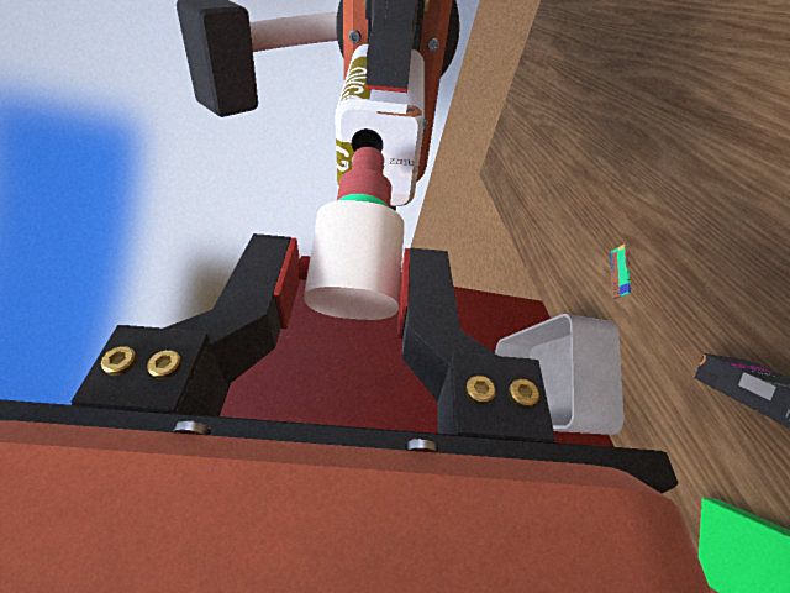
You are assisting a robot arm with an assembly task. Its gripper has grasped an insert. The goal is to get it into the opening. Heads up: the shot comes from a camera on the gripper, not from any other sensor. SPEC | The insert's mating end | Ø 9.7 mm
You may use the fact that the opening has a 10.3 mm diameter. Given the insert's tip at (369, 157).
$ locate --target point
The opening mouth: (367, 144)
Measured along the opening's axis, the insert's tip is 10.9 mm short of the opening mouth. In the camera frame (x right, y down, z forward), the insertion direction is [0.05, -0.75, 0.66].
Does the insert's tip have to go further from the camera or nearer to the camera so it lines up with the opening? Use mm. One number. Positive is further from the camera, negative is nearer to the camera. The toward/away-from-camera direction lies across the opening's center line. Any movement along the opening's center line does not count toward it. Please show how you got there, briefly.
Tip at (369, 157), opening at (367, 144)
Gap along the axis ≈ 10.9 mm
Pushed straight in, it lands at (372, 139)
Its miss has a component of 5.2 px nearer to the camera
Scale that way ≈ 2.81 px/mm
Offset = 5.2 / 2.81 = 1.9 mm
So: +1.9
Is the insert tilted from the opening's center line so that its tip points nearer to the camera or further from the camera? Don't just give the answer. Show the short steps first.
If it were straight, the insert would be seen about 31° from end-on
It's seen about 49° from end-on
Its back end leans 49 - 31 = 18° further from the camera, so its tip points nearer to the camera
So: nearer
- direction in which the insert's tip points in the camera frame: [0.07, -0.92, 0.39]
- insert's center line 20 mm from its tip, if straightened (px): (362, 195)
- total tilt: 18 deg
